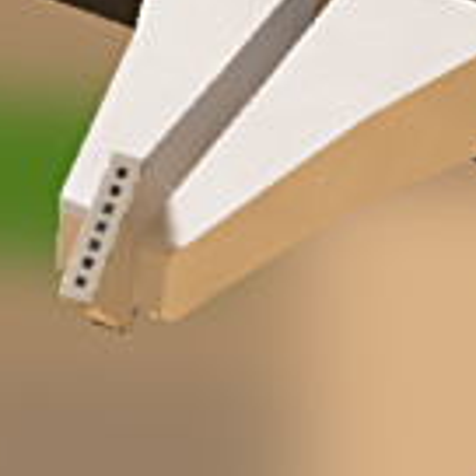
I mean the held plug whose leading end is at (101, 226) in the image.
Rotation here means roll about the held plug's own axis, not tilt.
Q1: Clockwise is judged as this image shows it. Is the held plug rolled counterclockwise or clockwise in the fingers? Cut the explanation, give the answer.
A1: counterclockwise
